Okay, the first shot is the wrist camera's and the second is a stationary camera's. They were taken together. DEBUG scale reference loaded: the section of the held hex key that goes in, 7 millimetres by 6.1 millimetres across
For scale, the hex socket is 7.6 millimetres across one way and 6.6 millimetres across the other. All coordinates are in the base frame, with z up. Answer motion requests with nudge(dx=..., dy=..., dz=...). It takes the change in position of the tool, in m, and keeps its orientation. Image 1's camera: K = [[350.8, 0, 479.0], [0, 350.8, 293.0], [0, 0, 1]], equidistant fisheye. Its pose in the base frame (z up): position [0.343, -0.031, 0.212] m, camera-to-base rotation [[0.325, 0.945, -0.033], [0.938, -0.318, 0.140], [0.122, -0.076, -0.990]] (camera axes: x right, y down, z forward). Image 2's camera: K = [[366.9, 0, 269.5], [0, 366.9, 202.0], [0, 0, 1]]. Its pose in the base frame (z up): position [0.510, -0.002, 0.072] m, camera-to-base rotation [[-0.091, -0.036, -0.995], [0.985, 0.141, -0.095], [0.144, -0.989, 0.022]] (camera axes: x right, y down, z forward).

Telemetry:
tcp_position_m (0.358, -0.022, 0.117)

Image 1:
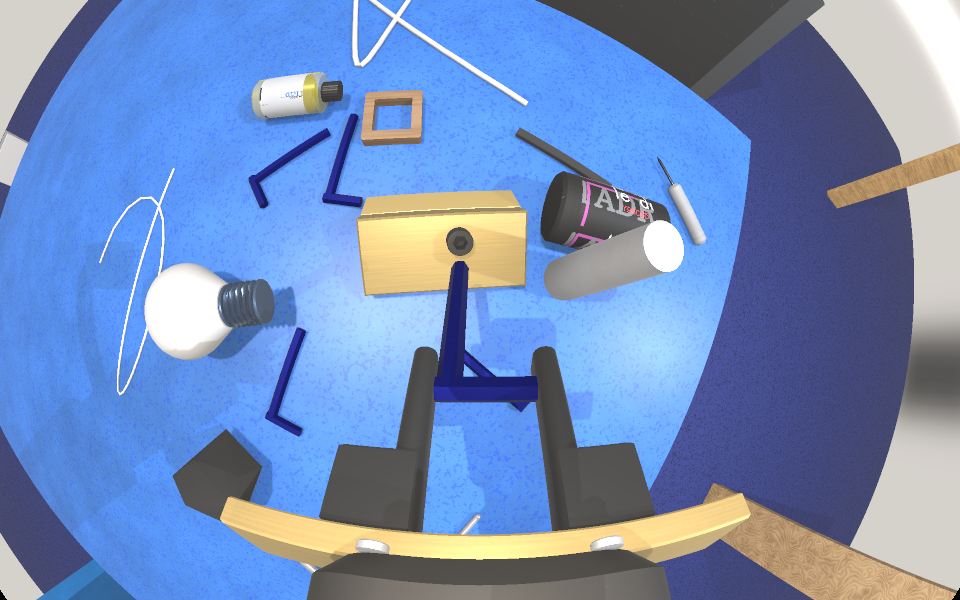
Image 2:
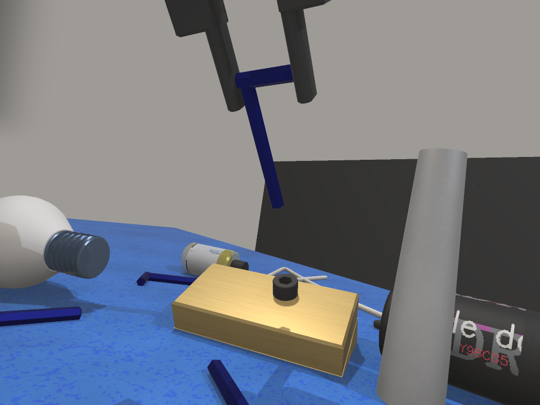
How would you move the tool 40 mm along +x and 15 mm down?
nudge(dx=0.040, dy=0.000, dz=-0.015)
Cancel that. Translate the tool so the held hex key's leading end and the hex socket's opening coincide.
nudge(dx=-0.017, dy=0.009, dz=-0.039)
